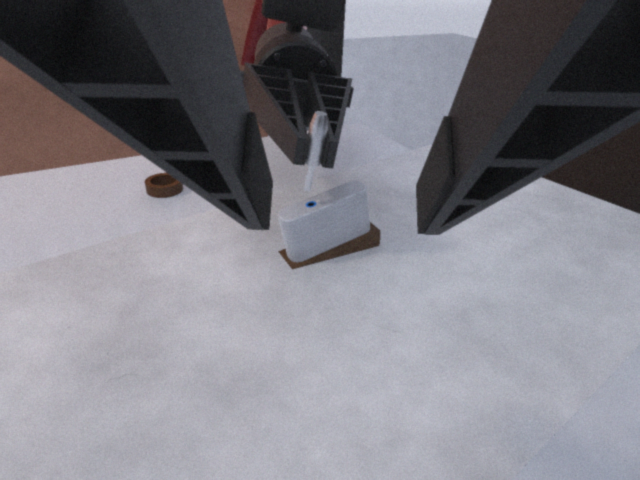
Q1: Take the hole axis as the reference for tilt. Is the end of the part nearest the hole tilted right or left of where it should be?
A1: left
